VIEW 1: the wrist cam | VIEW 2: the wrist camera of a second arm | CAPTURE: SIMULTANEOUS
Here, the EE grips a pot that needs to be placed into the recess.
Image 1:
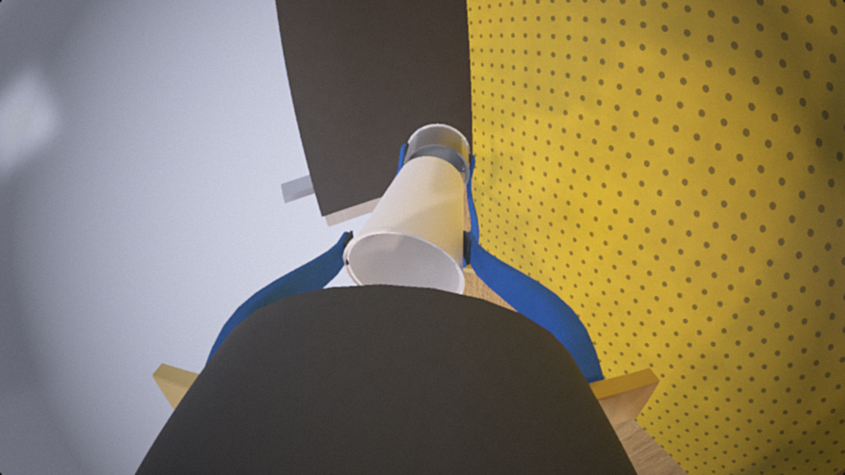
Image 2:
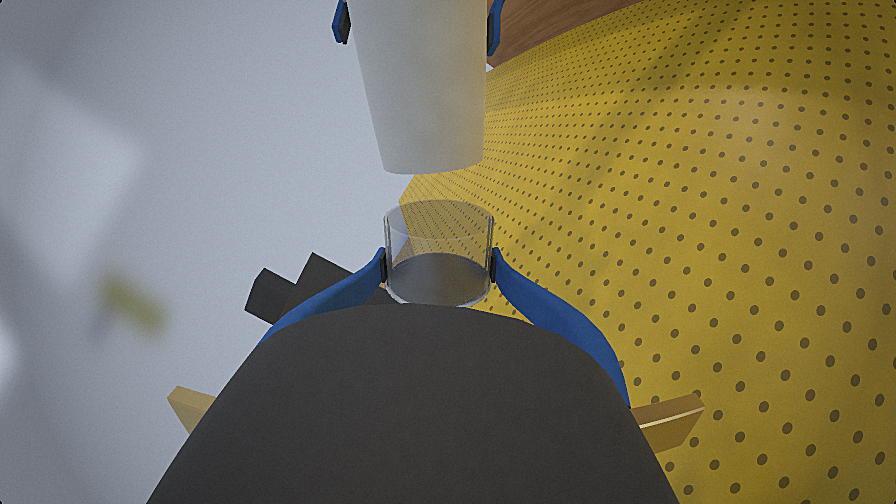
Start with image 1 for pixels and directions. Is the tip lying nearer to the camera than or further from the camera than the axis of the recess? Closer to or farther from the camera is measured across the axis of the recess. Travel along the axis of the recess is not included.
Nearer
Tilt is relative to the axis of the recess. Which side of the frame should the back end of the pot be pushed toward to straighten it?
Right
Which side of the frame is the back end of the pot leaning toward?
Left
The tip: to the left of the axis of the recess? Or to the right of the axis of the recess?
Left
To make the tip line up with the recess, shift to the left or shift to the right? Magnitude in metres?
0.003 m right
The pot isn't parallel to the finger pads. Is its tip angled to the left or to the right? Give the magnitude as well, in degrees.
12° right
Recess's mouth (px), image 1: (435, 174)
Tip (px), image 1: (430, 185)
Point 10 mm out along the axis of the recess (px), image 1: (435, 181)
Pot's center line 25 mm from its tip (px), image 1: (423, 208)
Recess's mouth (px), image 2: (438, 216)
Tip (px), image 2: (433, 160)
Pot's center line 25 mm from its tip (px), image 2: (427, 104)
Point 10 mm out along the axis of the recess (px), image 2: (439, 195)
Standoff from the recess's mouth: 0.024 m
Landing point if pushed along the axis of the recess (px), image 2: (432, 211)
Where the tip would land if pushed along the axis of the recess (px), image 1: (432, 166)
